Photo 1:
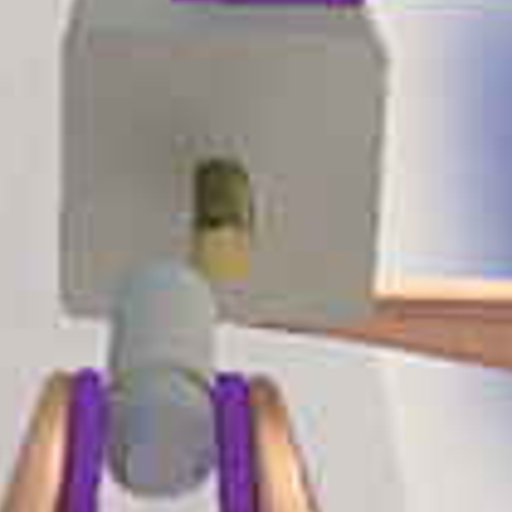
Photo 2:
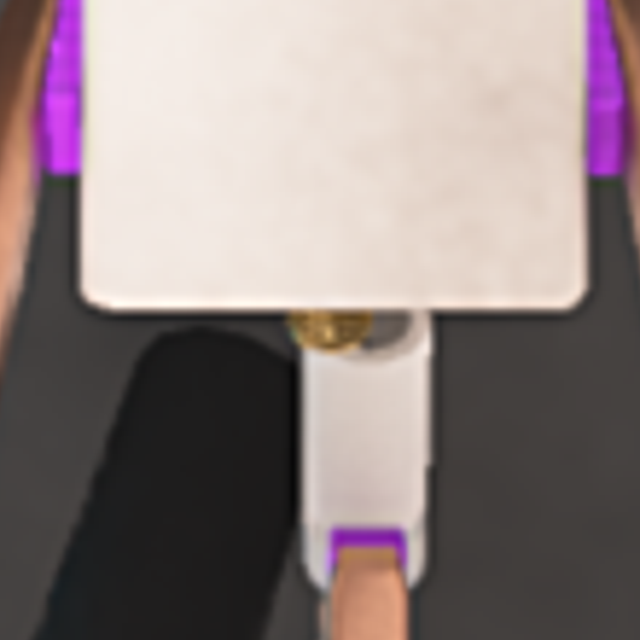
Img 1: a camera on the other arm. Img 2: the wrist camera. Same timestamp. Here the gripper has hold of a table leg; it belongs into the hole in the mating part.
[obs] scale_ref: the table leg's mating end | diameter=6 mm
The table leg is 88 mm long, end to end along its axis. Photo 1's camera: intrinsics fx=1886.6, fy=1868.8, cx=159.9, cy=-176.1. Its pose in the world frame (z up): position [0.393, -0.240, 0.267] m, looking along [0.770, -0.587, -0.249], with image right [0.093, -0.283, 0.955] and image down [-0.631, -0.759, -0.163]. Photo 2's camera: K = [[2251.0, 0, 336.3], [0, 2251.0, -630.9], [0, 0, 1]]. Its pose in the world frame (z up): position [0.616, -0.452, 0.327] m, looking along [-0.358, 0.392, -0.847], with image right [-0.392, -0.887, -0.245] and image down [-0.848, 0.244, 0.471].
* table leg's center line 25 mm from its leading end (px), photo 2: (333, 23)
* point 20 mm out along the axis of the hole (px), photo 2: (371, 88)
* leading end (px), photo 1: (224, 256)
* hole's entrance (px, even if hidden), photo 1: (162, 305)
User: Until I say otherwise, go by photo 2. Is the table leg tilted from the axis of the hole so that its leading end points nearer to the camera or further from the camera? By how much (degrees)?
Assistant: 0°
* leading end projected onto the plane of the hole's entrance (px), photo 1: (225, 279)
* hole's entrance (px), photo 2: (368, 318)
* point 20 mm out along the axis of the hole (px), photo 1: (164, 202)
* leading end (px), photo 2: (330, 326)
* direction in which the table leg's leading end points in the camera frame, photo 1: [-0.01, 0.27, -0.96]
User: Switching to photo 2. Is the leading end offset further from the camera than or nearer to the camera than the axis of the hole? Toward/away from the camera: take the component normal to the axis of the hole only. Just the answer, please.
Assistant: nearer
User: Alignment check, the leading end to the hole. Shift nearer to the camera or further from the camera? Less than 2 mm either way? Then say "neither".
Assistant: further
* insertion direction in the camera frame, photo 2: [-0.01, 0.95, 0.31]
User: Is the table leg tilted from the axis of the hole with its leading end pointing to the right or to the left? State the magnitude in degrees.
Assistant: 0°
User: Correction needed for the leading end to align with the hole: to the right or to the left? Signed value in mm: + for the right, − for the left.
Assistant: 2.7
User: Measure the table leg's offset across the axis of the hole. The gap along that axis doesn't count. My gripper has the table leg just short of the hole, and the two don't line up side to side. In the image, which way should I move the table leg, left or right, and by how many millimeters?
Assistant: Right, 2.7 mm
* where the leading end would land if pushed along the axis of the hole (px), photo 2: (330, 373)
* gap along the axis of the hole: 4.2 mm
